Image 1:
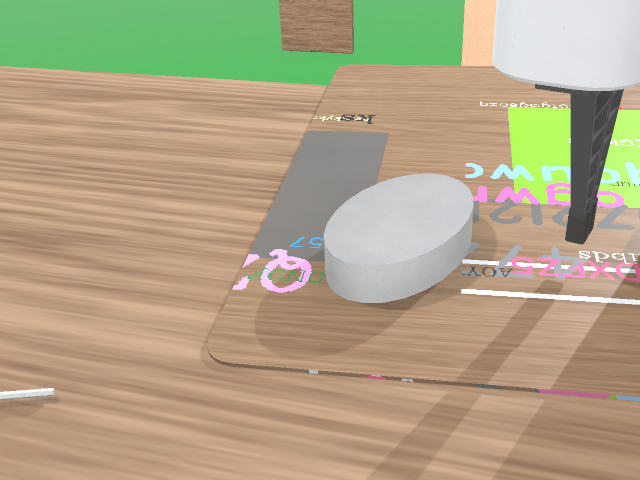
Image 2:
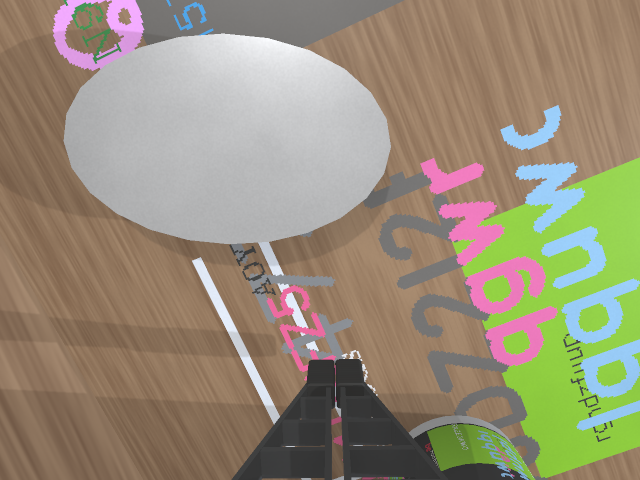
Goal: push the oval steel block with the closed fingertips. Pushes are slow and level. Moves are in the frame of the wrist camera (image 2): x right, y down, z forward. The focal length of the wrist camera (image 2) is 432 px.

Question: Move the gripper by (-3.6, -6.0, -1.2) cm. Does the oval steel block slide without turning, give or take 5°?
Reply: No
